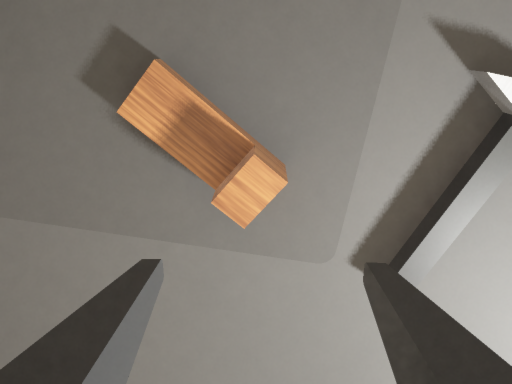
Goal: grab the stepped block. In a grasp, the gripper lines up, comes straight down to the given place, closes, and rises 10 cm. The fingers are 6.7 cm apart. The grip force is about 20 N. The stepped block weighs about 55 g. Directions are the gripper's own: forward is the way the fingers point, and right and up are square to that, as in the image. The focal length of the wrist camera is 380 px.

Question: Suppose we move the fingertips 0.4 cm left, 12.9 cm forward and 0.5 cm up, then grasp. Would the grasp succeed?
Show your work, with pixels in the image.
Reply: Open fingertips: (206, 152) and (309, 153)
Their height above the table: 1.8 cm
Way in: clear.
The fingers overlap it by 2.0 cm from their tips.
They meet a corner or a slope.
That's too steep for friction to hold.
Answer: No
